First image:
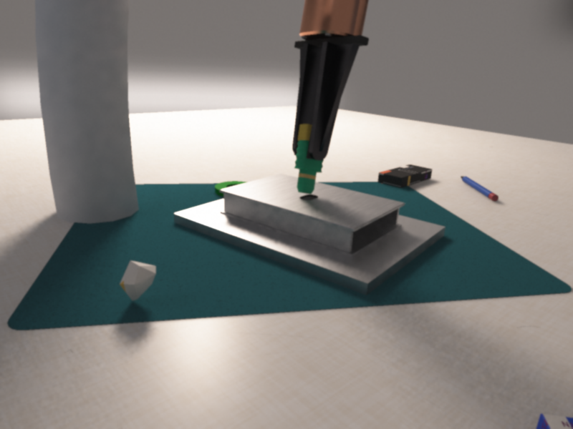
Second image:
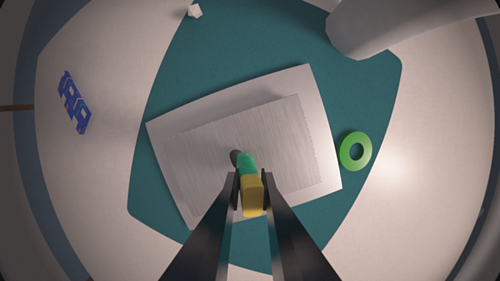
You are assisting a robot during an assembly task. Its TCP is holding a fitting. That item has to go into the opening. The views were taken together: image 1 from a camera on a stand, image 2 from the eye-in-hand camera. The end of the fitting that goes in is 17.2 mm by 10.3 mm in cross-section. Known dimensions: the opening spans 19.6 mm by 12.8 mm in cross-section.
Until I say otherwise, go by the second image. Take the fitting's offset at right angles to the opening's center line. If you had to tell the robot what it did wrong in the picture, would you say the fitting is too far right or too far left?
I'd say it's too far right.
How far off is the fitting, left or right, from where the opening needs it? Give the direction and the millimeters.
4.6 mm right
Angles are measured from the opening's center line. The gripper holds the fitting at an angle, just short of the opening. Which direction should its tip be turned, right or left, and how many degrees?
Right, 12 degrees
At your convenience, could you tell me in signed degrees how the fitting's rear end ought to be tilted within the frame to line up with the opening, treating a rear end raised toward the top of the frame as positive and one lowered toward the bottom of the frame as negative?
+15°
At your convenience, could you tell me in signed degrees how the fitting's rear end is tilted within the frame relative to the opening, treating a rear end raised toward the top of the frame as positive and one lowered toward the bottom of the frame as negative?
-15°
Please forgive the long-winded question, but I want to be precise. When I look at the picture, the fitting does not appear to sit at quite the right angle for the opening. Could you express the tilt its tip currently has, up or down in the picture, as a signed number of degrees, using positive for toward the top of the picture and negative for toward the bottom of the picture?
+15°
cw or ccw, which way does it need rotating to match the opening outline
ccw
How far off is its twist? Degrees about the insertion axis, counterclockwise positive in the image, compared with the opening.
-19
